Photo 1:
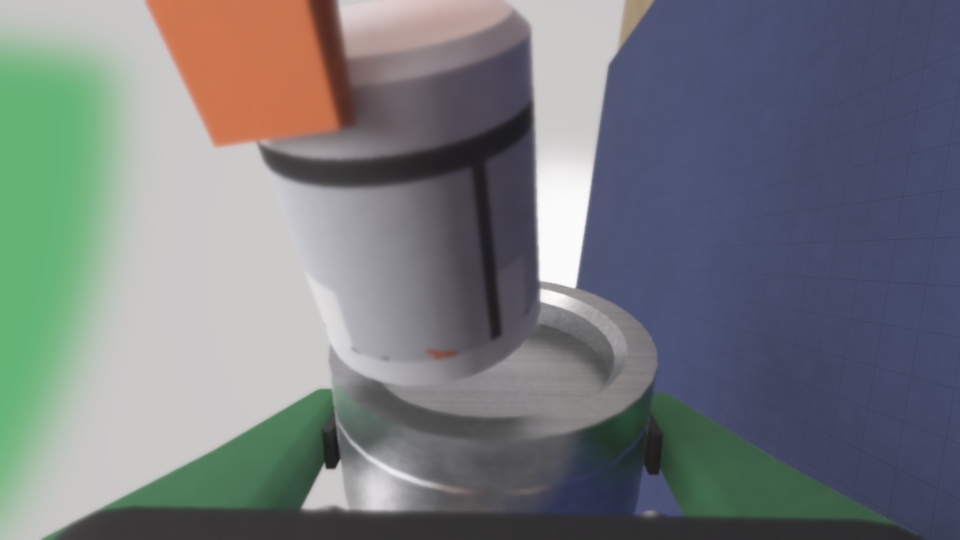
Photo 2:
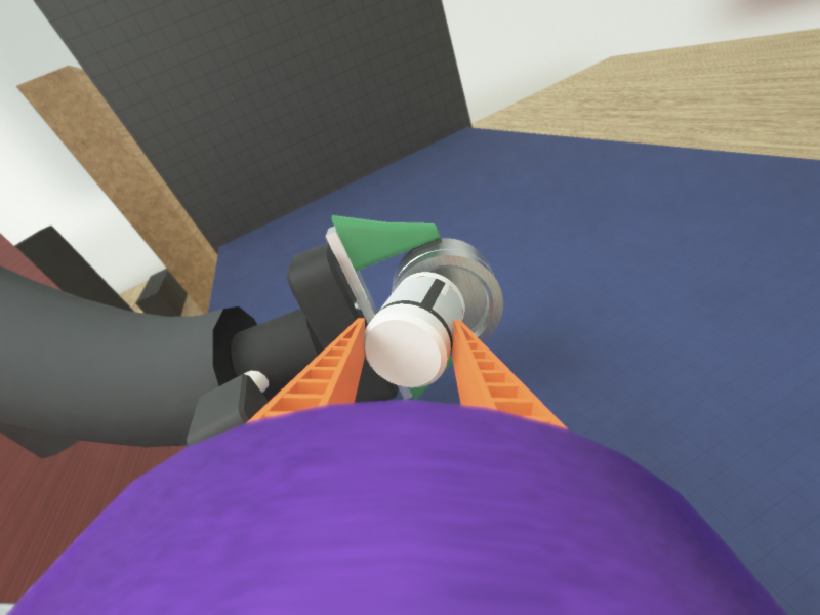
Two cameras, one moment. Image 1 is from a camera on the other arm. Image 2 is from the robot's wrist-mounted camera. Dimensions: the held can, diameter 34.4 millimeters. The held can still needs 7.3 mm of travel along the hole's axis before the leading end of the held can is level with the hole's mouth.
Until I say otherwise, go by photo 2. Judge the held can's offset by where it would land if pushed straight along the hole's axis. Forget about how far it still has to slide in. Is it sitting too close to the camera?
Yes
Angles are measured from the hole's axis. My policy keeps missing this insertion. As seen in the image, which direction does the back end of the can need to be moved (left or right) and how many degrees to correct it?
Right, 16.0 degrees
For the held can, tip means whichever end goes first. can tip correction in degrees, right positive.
-16.0
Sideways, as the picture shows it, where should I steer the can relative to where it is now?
Further right
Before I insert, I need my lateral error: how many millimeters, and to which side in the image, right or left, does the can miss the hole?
8 mm, left
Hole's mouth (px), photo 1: (491, 335)
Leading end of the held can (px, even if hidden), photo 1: (436, 313)
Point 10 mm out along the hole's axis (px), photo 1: (492, 284)
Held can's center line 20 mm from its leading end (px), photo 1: (416, 207)
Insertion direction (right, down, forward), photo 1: [0.00, 0.93, 0.36]
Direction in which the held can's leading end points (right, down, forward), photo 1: [0.10, 0.80, 0.59]
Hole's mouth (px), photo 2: (446, 309)
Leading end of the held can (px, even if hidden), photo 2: (429, 303)
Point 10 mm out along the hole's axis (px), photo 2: (448, 318)
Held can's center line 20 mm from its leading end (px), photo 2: (418, 323)
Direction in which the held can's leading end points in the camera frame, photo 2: [0.28, -0.44, 0.85]
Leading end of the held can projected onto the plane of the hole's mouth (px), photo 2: (429, 297)
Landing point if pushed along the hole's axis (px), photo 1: (437, 351)
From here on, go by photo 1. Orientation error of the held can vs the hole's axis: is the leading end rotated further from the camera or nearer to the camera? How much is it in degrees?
15.0° further
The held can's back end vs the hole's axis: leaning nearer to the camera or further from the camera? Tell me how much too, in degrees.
15.0° nearer
